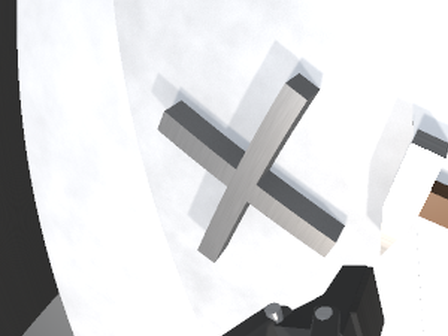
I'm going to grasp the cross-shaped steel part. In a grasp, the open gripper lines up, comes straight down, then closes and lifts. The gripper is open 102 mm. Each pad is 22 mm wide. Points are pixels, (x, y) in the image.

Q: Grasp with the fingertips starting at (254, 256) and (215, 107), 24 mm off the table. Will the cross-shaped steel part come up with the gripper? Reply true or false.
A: false
